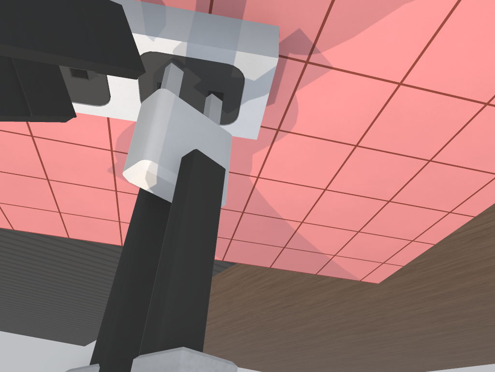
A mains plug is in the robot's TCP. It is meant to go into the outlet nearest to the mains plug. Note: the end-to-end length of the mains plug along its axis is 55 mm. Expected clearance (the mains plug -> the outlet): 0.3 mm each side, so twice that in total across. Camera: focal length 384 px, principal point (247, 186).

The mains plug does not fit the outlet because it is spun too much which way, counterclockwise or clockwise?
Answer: clockwise
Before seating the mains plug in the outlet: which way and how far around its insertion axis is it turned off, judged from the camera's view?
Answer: clockwise 38.2°
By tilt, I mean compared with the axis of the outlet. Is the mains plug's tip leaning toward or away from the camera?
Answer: It's leaning toward the camera.
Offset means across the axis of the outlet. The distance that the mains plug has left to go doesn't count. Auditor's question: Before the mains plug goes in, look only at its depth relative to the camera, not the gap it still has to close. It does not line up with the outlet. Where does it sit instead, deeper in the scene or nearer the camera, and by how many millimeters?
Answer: Nearer the camera, 7.8 mm
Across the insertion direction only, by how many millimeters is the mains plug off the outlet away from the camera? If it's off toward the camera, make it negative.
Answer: -7.8 mm
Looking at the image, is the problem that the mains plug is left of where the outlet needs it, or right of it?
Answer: It's right of it.
